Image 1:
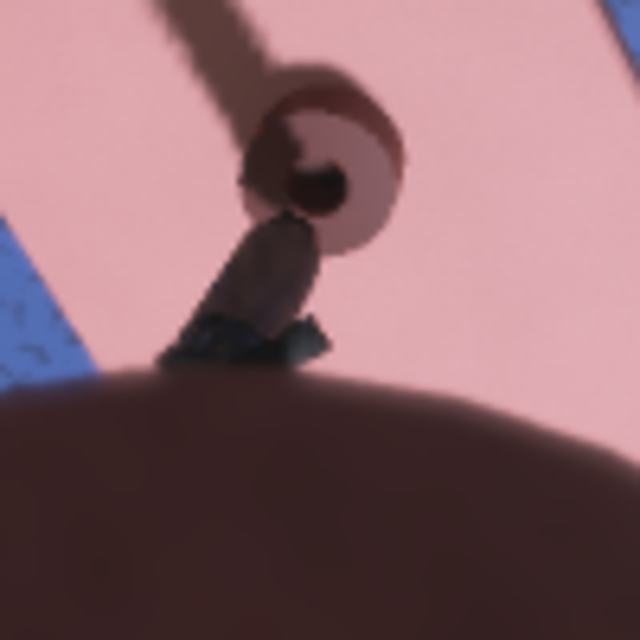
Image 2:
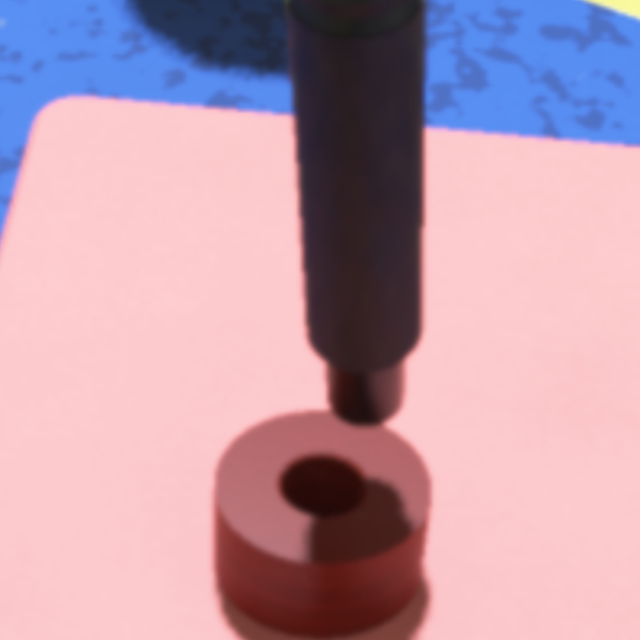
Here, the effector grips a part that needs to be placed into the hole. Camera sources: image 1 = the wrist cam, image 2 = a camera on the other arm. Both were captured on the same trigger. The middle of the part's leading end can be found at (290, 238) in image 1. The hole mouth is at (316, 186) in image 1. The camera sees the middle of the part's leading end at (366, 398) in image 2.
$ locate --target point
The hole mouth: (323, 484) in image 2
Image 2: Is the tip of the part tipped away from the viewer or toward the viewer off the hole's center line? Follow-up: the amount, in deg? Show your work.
If it were straight, the part would be seen about 49° from end-on
It's seen about 42° from end-on
Its rear end leans 49 - 42 = 7° toward the viewer, so its tip points away from the viewer
Answer: Away, 7 degrees

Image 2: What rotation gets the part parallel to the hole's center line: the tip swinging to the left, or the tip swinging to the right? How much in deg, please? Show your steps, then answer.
Tip at (366, 398)
30 mm back along its center line: (358, 76)
If it were straight, that would be at (398, 41)
The difference has a component of 37.0 px to the left
At about 15.63 px/mm, that's 37.0 / 15.63 = 2.4 mm
Its rear end leans asin(2.4 / 30) = 5° that way, so its tip points to the right
Answer: Left, 5 degrees

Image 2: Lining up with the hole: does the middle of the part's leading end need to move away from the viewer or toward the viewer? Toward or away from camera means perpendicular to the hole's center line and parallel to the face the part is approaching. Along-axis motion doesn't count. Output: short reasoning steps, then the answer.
Image 2: tip at (366, 398), hole at (323, 484)
Image 1: tip at (290, 238), hole at (316, 186)
Let g be the gap along the axis, d the offset away from image 2's camera, and s the offset to the right in image 2
s ≈ 2.8 mm
In image 2 it looks 6.6 mm out along the axis: 0.72 g + 0.69 d - 0.01 s = 6.6
In image 1 it looks -0.6 mm across the axis (right is positive): 0.75 d - 0.66 s = -0.6
Solving: g = 7.6 mm, d = 1.7 mm
Answer: Toward

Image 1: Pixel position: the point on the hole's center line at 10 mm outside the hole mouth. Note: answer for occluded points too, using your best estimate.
(301, 224)

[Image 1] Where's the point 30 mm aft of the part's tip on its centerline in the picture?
(235, 337)

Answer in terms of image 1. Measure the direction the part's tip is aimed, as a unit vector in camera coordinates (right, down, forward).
[0.29, -0.30, 0.91]

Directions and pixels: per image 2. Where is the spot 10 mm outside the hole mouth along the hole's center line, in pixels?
(330, 386)

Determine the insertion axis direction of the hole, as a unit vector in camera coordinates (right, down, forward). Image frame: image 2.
[-0.04, 0.58, 0.81]

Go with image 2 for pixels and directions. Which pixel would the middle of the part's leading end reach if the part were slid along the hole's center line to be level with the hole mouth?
(359, 472)

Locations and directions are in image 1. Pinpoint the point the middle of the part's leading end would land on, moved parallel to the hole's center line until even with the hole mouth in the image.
(302, 209)

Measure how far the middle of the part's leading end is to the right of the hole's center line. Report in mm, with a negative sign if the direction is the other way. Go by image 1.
-0.5
